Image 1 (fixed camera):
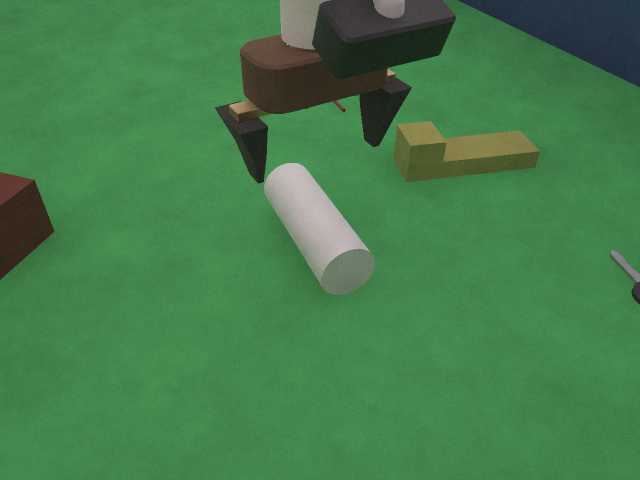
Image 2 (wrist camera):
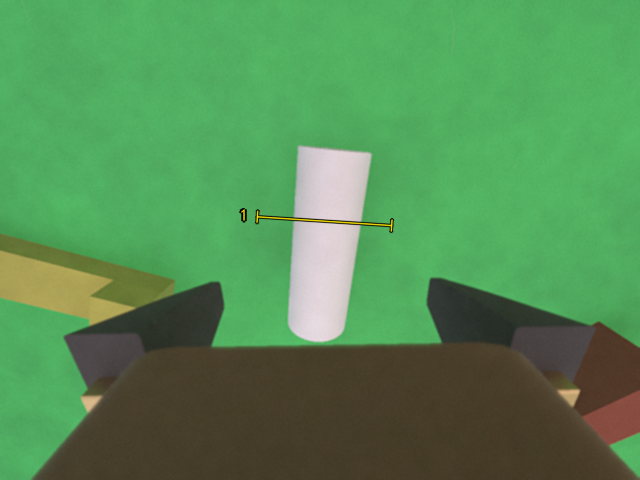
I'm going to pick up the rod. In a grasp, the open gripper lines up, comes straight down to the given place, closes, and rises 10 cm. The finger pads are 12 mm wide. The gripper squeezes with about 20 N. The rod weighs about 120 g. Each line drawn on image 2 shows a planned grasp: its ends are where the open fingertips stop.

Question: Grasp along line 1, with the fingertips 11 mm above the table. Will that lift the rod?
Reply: Yes.
